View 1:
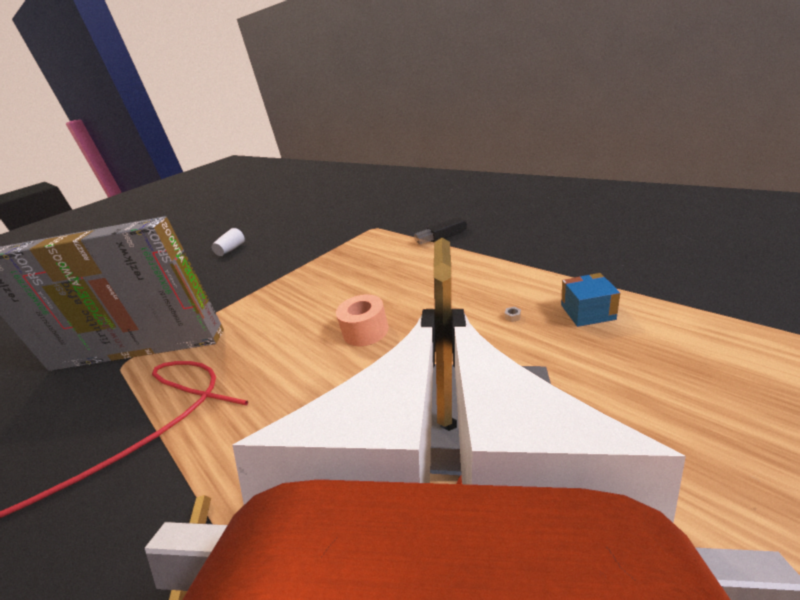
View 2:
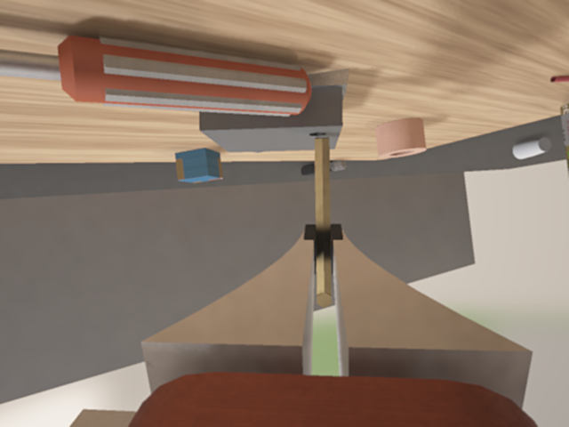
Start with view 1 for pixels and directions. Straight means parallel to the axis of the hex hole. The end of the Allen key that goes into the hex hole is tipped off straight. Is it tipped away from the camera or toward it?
toward
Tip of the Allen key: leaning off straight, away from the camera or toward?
Toward
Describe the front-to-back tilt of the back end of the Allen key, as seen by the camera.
Leaning away from the camera
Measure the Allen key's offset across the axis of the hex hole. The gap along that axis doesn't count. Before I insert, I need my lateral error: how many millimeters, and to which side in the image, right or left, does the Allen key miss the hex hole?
1.9 mm, left
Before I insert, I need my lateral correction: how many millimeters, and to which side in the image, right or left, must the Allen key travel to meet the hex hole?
1.9 mm, right
